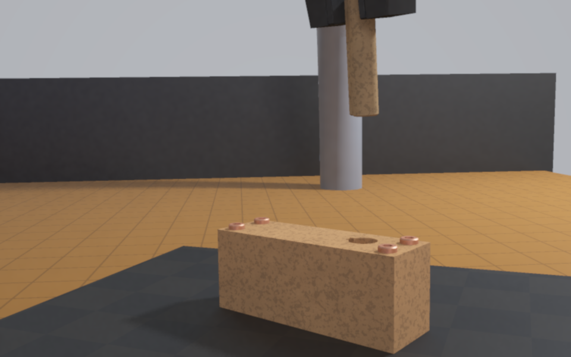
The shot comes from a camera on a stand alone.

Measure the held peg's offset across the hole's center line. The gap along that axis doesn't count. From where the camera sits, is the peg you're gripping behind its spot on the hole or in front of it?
In front
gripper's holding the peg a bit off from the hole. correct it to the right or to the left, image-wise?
to the left
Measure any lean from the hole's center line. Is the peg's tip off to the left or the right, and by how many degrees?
The right, 2°
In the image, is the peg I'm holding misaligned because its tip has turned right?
Yes
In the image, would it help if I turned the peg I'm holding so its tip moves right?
No
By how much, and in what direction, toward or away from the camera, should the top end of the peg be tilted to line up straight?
5° away from the camera
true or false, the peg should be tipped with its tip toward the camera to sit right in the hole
true
